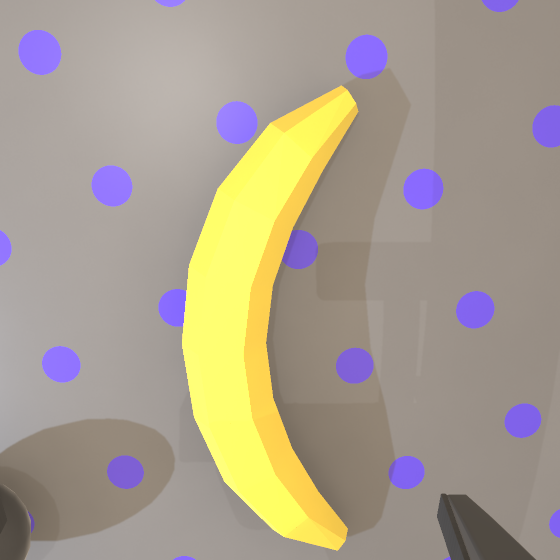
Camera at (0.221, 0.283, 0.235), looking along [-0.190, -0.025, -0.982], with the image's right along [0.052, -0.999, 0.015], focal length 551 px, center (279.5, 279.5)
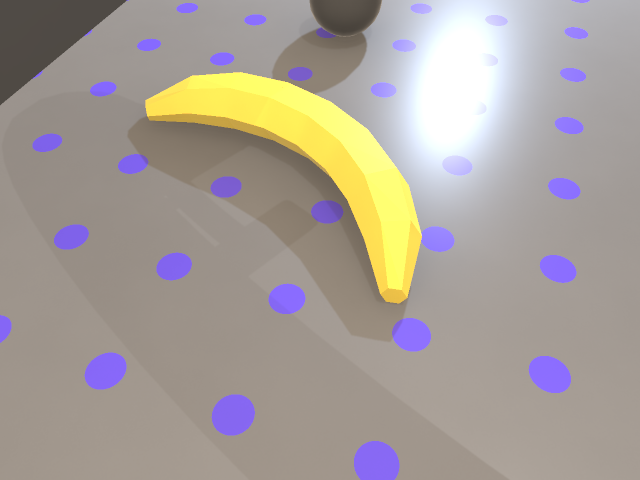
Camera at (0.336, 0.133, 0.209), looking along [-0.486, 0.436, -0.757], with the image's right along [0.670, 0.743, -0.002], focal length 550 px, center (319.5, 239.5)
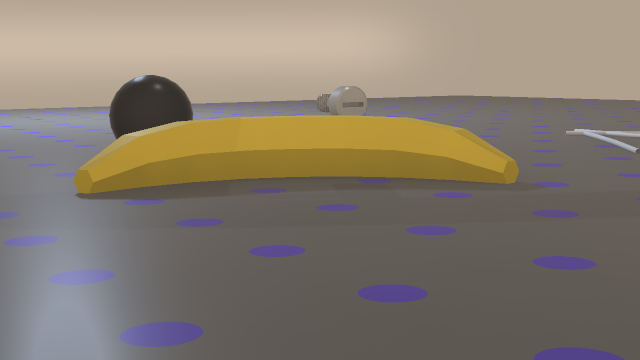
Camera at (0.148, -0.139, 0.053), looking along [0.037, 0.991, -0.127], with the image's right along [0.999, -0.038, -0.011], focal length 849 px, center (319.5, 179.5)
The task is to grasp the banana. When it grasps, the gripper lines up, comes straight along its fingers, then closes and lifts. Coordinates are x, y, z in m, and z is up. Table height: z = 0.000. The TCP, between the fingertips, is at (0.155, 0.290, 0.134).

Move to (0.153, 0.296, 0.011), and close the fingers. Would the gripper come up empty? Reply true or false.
false

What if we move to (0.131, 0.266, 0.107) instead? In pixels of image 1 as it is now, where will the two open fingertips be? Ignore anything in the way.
(150, 532) and (485, 529)

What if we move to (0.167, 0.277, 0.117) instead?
(93, 415) and (474, 412)

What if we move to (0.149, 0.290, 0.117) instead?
(40, 486) and (414, 482)
